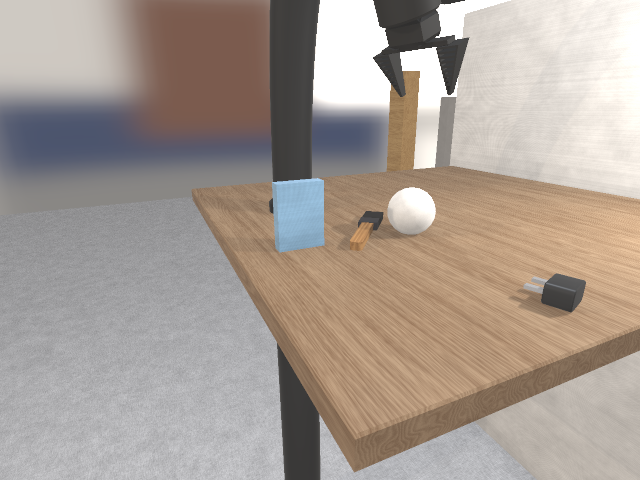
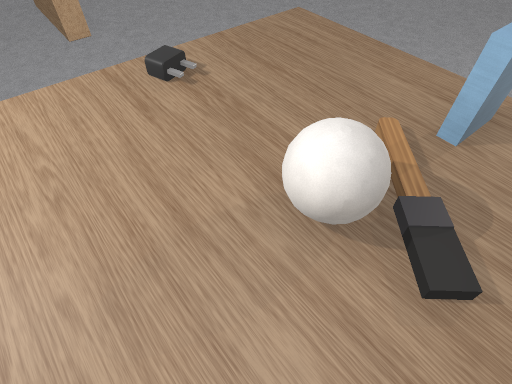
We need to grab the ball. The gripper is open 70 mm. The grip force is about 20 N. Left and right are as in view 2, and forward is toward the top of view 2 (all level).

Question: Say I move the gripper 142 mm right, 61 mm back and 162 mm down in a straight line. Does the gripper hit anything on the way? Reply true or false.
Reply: false
